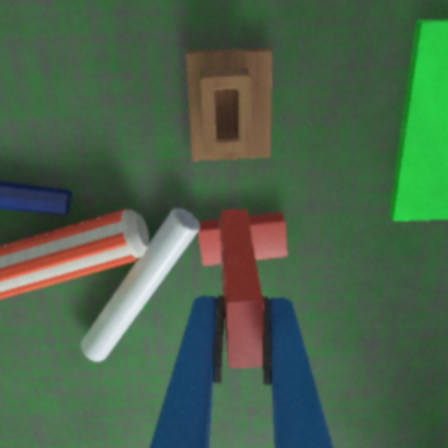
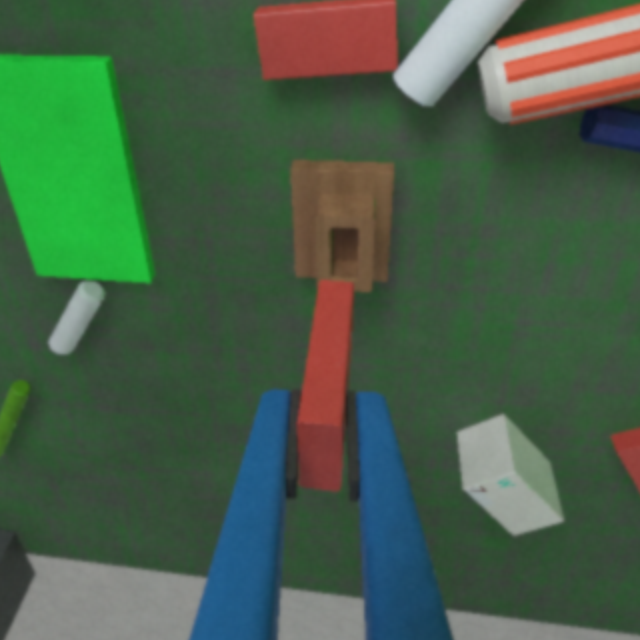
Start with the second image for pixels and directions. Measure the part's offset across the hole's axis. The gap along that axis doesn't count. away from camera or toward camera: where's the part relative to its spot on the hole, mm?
toward camera, 20 mm
